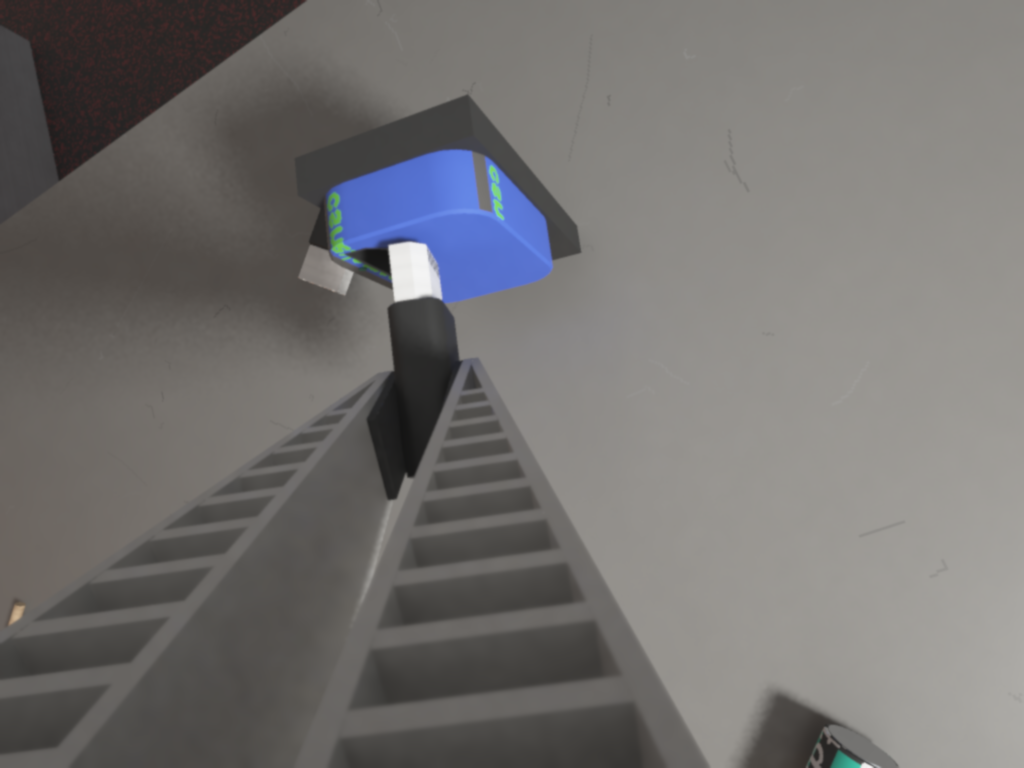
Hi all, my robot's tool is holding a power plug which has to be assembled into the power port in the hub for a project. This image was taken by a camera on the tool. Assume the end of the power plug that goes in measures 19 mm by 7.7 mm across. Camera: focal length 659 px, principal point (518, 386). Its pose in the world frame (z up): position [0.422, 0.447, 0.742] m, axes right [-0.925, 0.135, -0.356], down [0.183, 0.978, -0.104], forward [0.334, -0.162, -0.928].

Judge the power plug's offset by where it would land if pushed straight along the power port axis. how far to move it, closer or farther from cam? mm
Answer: farther, 9 mm
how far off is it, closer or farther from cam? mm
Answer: closer, 9 mm
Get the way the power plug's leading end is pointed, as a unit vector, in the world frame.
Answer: [0.00, -1.00, 0.00]
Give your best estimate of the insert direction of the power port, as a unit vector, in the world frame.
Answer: [0.00, -1.00, 0.00]
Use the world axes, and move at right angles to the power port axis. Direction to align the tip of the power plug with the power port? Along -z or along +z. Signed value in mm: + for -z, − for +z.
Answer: 5
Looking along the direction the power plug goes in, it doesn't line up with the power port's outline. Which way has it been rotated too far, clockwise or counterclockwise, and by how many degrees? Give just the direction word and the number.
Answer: clockwise 17
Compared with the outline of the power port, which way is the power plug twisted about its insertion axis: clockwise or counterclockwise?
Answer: It's twisted clockwise.
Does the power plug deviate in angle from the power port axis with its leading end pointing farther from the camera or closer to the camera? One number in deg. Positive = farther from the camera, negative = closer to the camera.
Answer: 0
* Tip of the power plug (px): (415, 256)
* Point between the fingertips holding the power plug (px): (435, 401)
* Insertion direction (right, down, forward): [-0.14, -0.98, 0.16]
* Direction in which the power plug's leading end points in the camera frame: [-0.14, -0.98, 0.16]
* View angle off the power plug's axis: 69 degrees
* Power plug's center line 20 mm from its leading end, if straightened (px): (425, 339)
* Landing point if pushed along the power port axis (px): (414, 244)
